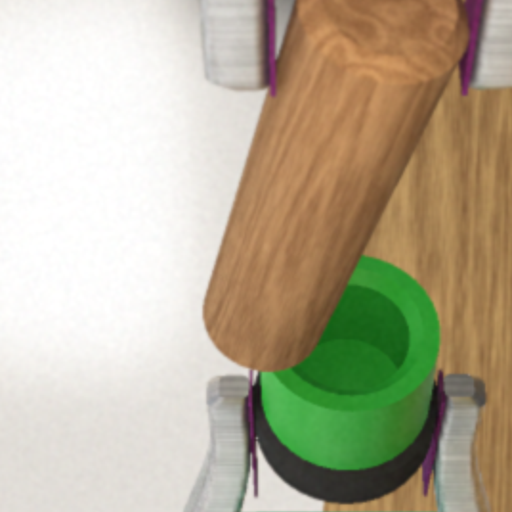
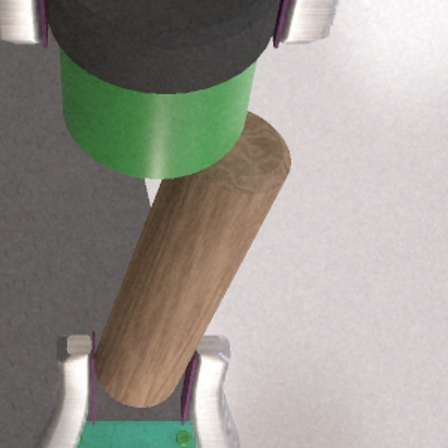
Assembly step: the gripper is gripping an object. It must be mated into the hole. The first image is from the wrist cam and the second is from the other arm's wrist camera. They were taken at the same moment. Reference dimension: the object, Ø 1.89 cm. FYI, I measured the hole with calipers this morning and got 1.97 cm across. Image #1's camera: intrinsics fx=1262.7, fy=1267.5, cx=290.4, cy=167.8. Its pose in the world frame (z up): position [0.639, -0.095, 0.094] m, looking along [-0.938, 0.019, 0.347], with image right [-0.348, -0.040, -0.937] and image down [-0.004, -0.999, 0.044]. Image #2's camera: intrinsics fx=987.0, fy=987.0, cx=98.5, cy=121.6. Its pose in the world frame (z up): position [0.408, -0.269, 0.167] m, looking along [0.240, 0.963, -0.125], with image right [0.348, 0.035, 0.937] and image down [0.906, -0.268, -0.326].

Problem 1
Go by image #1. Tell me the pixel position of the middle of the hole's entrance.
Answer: (349, 329)
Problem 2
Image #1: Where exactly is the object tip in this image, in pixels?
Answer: (261, 320)
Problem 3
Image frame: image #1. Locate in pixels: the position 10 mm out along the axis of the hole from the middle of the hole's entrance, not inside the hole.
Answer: (351, 295)
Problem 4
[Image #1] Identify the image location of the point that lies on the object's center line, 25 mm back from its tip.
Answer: (292, 242)
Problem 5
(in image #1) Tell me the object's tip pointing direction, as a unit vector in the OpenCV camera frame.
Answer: [-0.19, 0.53, 0.83]
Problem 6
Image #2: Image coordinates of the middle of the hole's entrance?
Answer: (154, 102)
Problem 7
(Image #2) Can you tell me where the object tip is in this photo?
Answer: (239, 140)
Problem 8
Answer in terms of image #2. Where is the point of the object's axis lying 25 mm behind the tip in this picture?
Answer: (198, 231)
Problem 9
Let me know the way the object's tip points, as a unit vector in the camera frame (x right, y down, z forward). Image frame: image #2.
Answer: [0.19, -0.67, -0.72]
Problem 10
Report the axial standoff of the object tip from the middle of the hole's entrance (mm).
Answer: 7
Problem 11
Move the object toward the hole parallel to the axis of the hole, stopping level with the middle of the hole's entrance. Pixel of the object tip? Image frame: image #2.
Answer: (244, 114)
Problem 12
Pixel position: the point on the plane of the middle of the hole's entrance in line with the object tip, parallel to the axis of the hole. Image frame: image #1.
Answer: (262, 342)
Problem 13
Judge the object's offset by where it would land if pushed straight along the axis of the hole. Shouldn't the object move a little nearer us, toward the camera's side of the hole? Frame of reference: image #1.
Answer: No
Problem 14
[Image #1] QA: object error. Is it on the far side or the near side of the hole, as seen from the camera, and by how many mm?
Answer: Near side, 3 mm
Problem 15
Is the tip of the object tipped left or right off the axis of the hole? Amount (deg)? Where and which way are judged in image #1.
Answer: 11 degrees left
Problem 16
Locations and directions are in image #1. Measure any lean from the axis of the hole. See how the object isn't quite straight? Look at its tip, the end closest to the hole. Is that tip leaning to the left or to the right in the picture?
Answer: Left
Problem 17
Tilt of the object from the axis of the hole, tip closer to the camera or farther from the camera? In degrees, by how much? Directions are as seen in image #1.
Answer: 5 degrees farther
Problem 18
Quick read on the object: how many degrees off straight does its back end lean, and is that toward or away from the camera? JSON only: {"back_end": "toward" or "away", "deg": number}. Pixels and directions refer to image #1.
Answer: {"back_end": "toward", "deg": 5}
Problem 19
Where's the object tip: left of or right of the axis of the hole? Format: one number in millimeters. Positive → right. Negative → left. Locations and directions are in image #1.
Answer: -14
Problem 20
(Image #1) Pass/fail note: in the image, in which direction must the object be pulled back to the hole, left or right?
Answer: Right
